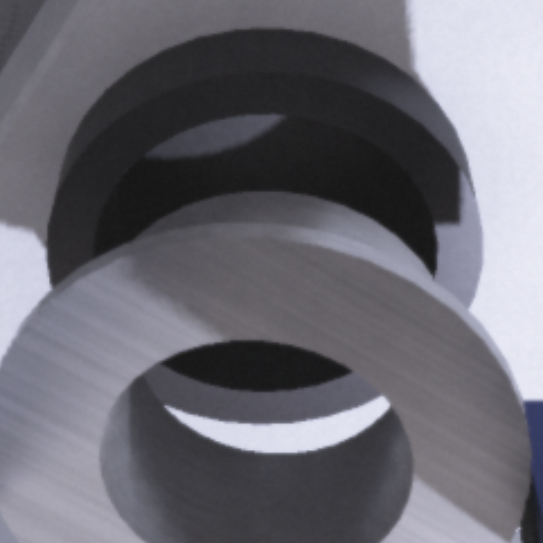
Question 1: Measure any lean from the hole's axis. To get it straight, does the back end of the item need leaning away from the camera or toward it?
Away from the camera

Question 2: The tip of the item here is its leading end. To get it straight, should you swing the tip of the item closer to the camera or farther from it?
closer

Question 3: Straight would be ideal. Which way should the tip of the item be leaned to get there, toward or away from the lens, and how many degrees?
Toward the lens, 3°

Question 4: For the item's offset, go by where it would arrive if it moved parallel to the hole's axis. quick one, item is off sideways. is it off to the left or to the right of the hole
to the right

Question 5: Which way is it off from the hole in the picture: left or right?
Right

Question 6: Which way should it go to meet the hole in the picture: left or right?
Left

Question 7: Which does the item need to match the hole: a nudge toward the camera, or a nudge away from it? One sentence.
It needs a nudge toward the camera.

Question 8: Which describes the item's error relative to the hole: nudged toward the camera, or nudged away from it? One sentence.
It's nudged away from the camera.

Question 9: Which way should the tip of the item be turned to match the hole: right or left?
Left
